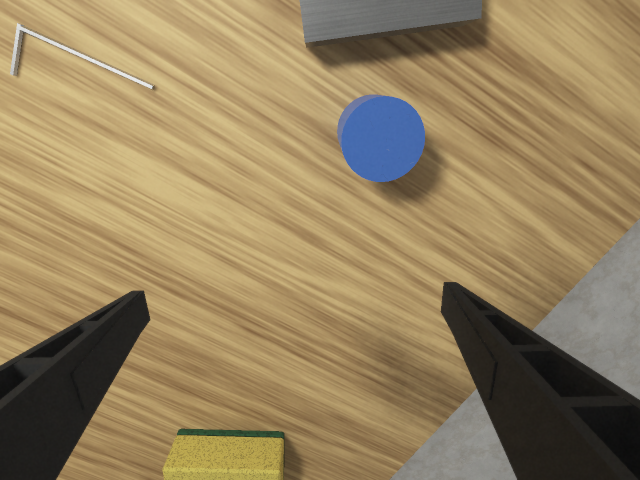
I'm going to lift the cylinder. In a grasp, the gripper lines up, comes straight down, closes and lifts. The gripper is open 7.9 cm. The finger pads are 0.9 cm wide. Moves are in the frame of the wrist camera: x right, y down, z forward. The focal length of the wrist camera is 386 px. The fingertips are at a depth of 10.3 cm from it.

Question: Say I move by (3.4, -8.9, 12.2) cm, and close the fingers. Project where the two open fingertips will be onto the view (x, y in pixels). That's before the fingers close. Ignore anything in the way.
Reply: (298, 117) and (434, 113)

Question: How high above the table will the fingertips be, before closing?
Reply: 2.6 cm

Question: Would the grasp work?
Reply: Yes
